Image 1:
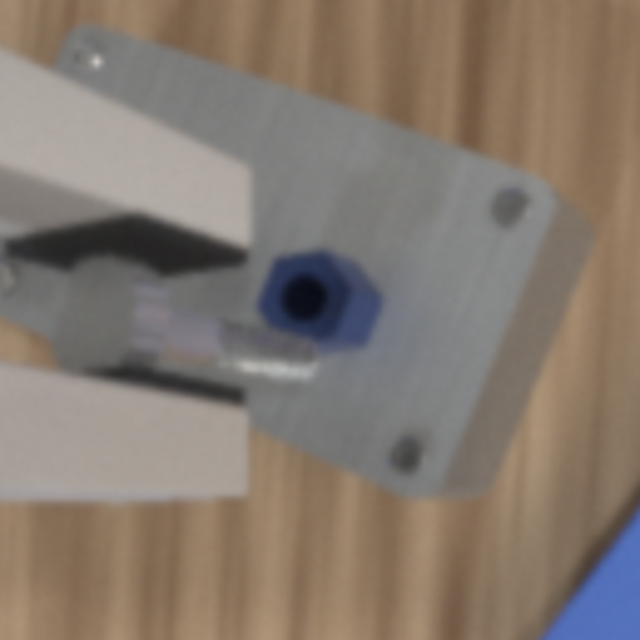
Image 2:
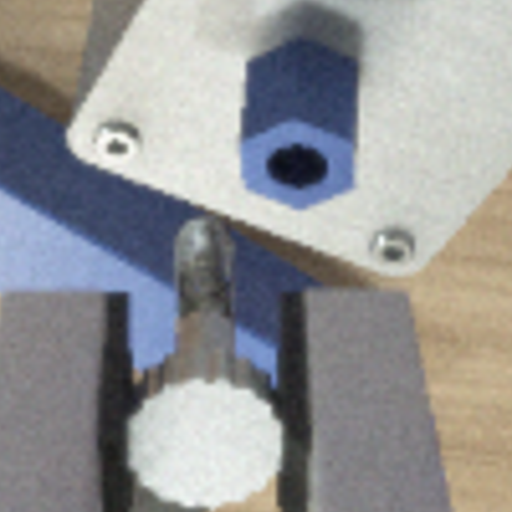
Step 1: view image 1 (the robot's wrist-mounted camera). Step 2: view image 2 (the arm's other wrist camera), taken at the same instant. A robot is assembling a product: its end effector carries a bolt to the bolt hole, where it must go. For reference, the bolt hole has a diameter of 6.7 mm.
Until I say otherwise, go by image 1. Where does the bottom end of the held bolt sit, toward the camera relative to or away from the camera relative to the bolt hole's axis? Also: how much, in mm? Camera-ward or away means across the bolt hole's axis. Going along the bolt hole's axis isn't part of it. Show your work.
Image 1: tip at [302, 360], bolt hole at [303, 297]
Image 2: tip at [204, 240], bolt hole at [297, 166]
Let g be the gap along the axis, d the offset away from image 1's camera, and s the offset downward in image 1
s ≈ 8.0 mm
In image 1 it looks -2.1 mm out along the axis: 0.39 g + 0.92 d - 0.05 s = -2.1
In image 2 it looks 8.4 mm out along the axis: 0.72 g - 0.67 d - 0.2 s = 8.4
Solving: g = 8.7 mm, d = -5.5 mm
Answer: Toward, 5.5 mm
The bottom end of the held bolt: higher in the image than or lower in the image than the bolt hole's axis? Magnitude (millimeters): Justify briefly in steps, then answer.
Tip at [302, 360], bolt hole at [303, 297]
Gap along the axis ≈ 8.7 mm
Pushed straight in, it lands at [326, 365]
Its miss has a component of 60.3 px down in the image
Scale that way ≈ 7.58 px/mm
Offset = 60.3 / 7.58 = 8.0 mm
Answer: Lower, 8.0 mm
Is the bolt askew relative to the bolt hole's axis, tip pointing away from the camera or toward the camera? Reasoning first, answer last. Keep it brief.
Tip at [302, 360]
30 mm back along its center line: [130, 326]
If it were straight, that would be at [198, 340]
The difference has a component of 75.6 px away from the camera
At about 8.1 px/mm, that's 75.6 / 8.1 = 9.3 mm
Its tail end leans asin(9.3 / 30) = 18° that way, so its tip points toward the camera
Answer: Toward
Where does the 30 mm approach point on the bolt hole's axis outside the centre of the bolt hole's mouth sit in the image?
[206, 268]
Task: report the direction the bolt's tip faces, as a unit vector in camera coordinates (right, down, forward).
[0.60, 0.00, 0.80]
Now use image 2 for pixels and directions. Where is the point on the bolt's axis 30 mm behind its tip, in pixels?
[204, 406]
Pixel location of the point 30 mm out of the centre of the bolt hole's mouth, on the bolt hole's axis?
[281, 389]
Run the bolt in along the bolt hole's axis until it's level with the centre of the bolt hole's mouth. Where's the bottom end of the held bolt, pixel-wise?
[211, 180]
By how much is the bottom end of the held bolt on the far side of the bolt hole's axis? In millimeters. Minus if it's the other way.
3.4
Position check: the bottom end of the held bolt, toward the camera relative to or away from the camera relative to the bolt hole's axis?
Away
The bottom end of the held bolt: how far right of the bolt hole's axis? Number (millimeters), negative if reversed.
-9.1
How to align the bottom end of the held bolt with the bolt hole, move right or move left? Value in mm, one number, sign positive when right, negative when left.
9.1
